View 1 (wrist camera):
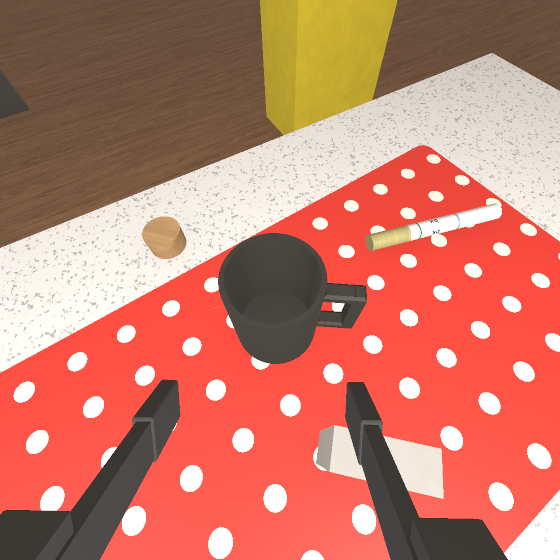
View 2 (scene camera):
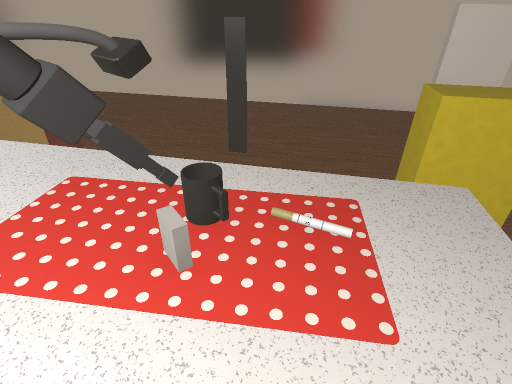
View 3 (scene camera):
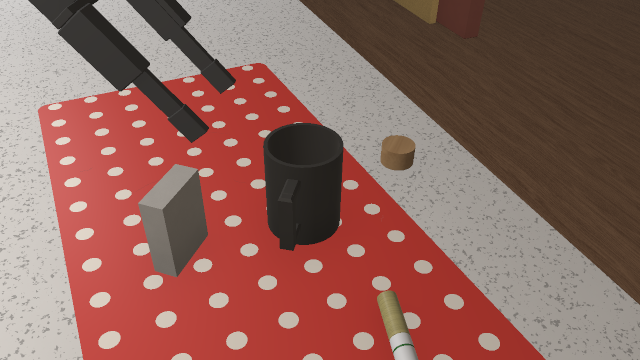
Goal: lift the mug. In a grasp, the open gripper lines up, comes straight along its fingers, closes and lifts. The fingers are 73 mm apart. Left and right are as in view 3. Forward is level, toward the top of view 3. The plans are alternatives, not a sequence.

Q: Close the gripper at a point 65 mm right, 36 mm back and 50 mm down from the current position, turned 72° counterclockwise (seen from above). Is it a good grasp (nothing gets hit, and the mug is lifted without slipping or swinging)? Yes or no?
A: Yes

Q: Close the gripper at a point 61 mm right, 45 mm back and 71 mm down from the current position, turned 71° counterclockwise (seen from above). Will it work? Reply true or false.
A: true

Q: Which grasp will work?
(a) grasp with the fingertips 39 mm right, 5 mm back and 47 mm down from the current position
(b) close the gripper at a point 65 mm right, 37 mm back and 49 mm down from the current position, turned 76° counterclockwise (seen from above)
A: (b)

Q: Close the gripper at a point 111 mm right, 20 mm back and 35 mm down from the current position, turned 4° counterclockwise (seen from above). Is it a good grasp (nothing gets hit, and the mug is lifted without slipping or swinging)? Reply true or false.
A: false

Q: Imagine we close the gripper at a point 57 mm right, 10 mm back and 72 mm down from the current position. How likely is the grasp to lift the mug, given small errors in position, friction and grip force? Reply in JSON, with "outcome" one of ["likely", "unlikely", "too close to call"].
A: {"outcome": "likely"}

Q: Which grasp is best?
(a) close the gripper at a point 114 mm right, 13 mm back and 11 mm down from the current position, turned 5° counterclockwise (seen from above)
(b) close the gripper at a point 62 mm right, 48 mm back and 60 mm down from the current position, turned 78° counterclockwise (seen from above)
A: (b)

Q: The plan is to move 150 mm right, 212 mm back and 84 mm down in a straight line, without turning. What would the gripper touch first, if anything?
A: The mug

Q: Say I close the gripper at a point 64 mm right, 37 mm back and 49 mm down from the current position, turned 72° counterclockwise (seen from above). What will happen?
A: It's held firmly, and lifts cleanly.

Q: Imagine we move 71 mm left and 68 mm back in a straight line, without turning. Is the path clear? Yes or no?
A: Yes

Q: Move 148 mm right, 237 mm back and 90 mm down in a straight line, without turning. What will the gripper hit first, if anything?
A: The mug
